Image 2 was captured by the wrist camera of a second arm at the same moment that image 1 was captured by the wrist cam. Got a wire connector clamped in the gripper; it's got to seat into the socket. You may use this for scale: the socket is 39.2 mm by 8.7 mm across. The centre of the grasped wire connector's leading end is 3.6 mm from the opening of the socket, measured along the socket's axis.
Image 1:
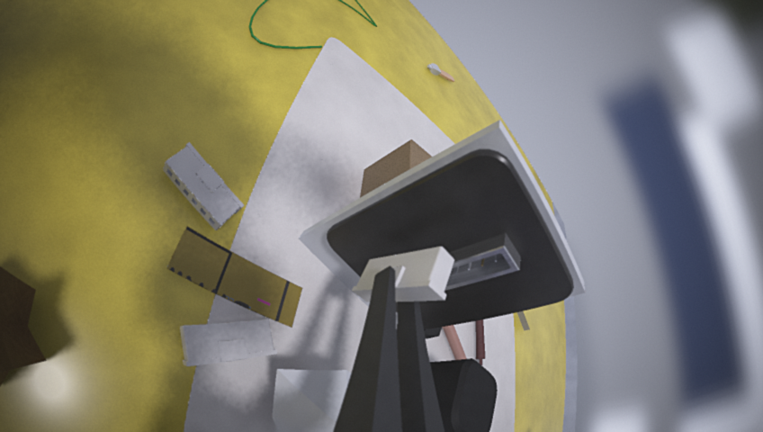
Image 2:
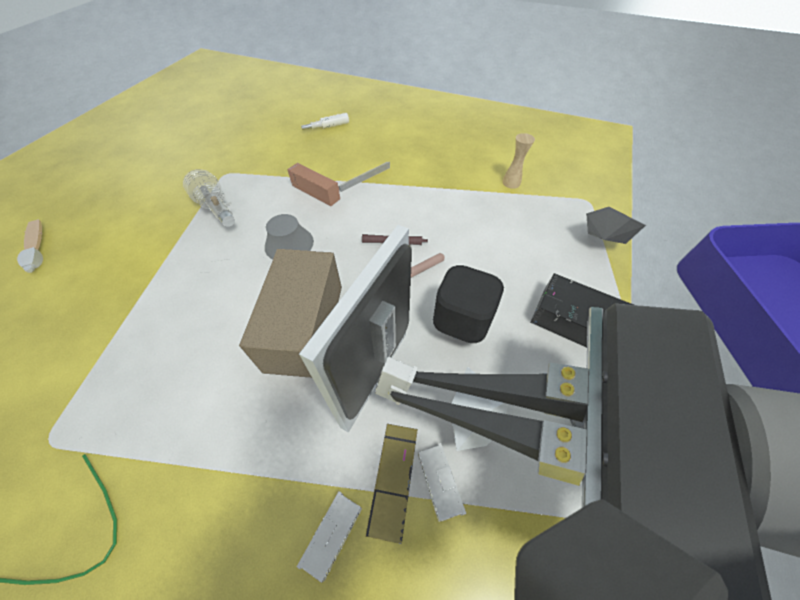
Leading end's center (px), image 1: [408, 259]
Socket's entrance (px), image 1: [461, 274]
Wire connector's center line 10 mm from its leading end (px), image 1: [398, 281]
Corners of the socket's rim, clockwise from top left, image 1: [417, 278], [501, 252], [511, 268], [428, 291]
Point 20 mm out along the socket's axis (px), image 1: [451, 315]
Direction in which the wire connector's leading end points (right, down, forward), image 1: [0.38, -0.74, 0.56]
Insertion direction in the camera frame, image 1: [0.35, -0.61, 0.71]
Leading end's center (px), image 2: [380, 376]
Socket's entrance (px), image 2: [389, 337]
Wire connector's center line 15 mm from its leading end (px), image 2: [406, 387]
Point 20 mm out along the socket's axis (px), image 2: [422, 353]
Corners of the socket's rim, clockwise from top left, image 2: [393, 312], [394, 347], [387, 359], [384, 325]
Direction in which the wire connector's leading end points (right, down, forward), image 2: [-0.92, -0.38, 0.07]
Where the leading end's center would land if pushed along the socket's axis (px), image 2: [375, 373]
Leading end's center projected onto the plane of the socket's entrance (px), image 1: [411, 253]
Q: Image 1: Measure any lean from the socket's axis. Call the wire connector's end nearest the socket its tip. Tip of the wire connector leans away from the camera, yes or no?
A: No
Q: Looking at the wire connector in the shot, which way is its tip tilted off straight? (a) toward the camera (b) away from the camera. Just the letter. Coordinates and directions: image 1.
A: a
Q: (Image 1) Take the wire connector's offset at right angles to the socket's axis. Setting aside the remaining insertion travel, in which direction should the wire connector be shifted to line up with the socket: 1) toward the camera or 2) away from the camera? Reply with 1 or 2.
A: 2
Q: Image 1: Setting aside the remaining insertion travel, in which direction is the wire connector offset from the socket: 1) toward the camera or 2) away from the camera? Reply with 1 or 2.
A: 1
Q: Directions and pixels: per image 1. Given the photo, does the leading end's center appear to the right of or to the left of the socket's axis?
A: Left
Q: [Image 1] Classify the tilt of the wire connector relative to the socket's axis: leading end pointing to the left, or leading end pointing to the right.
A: Right
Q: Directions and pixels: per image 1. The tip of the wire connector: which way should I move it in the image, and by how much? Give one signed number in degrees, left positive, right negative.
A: 2°
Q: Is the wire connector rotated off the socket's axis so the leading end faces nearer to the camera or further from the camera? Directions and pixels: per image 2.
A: Nearer
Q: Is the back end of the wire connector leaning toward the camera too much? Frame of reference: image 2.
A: No
